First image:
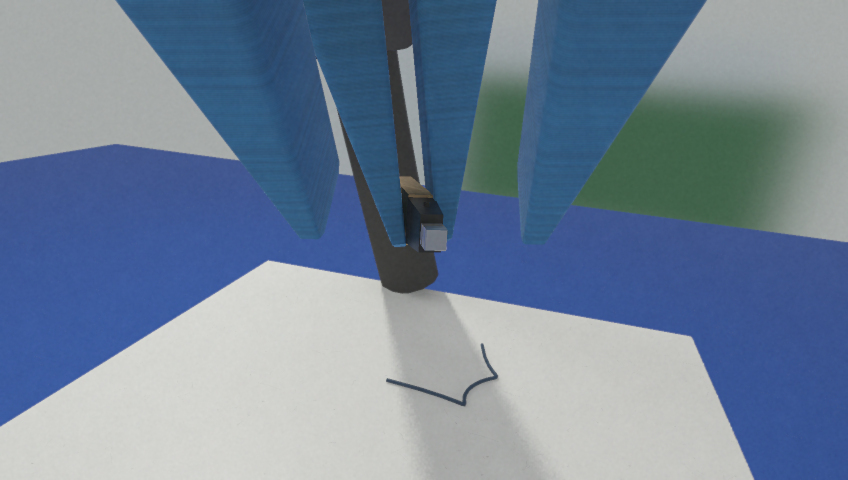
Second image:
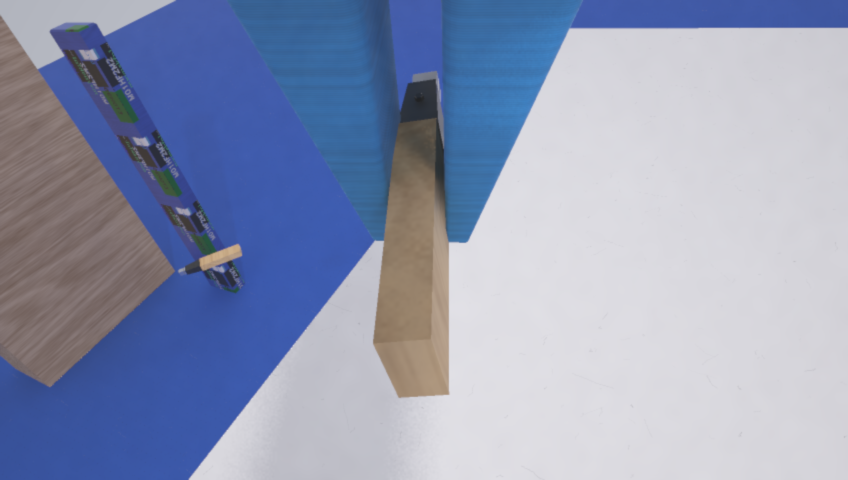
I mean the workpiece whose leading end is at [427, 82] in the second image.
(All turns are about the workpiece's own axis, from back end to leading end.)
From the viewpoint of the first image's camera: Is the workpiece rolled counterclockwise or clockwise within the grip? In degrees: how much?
8° clockwise

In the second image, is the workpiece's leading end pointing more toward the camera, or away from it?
Away

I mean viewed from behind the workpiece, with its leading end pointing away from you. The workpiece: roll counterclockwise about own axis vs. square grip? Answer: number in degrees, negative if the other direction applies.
8
